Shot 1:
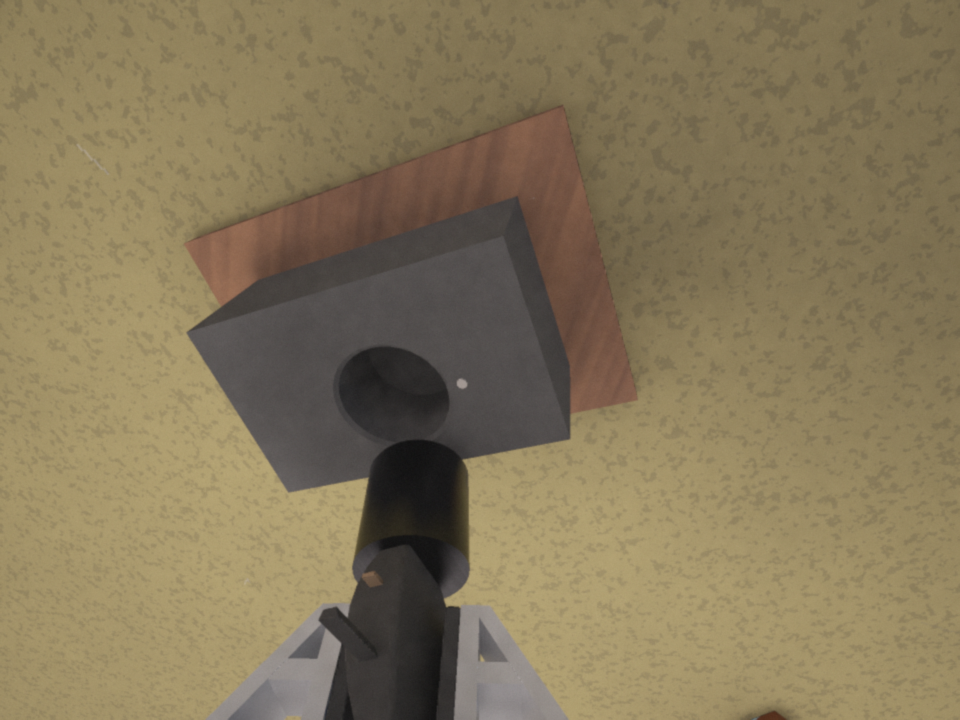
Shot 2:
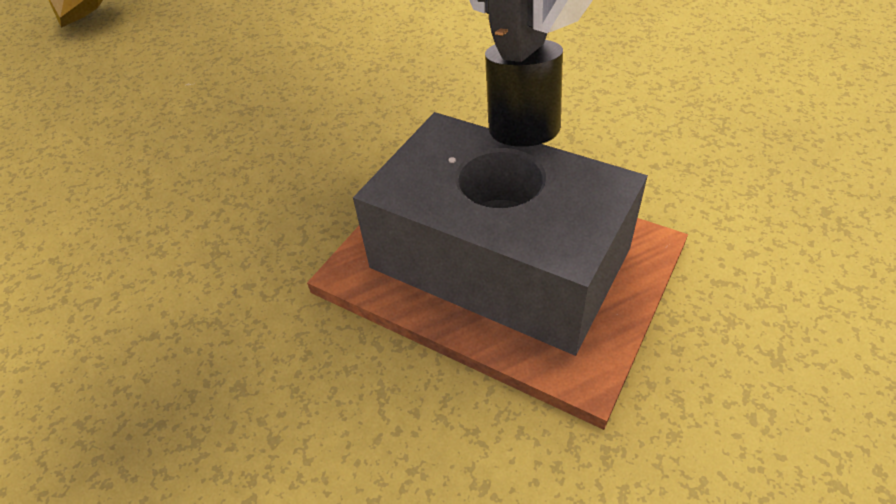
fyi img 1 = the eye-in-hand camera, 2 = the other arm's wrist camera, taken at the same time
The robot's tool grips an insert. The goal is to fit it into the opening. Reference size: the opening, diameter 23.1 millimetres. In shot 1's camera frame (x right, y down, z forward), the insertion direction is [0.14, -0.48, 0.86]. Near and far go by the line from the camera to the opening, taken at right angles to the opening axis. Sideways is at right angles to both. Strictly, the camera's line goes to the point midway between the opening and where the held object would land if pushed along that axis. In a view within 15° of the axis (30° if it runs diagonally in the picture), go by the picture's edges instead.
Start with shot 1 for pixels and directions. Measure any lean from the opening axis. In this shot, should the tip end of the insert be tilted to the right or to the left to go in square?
It should be tilted to the right.
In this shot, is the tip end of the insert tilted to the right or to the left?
It's tilted to the left.
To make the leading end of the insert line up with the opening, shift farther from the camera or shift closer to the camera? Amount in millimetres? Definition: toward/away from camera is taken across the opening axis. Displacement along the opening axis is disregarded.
11.7 mm closer
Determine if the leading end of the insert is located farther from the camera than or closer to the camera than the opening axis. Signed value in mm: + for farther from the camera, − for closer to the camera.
11.7
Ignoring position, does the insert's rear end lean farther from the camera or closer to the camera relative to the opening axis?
farther
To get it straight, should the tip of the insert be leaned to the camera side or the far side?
Lean it 2° to the far side.
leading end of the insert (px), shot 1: [419, 473]
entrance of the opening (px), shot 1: [392, 399]
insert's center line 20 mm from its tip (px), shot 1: [412, 558]
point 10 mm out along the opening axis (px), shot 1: [377, 428]
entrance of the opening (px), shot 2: [500, 176]
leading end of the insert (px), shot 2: [524, 130]
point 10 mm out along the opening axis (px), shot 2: [500, 147]
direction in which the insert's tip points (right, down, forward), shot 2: [0.08, 0.80, 0.60]
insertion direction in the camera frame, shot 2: [0.06, 0.67, 0.74]
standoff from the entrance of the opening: 4.3 mm
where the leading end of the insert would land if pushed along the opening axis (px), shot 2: [523, 142]
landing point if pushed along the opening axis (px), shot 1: [424, 459]
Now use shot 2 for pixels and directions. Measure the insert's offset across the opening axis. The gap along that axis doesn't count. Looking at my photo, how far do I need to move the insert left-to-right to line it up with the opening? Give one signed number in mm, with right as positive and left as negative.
-6.3 mm
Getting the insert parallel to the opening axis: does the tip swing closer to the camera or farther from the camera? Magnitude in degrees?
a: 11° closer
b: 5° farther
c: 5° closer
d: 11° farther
d
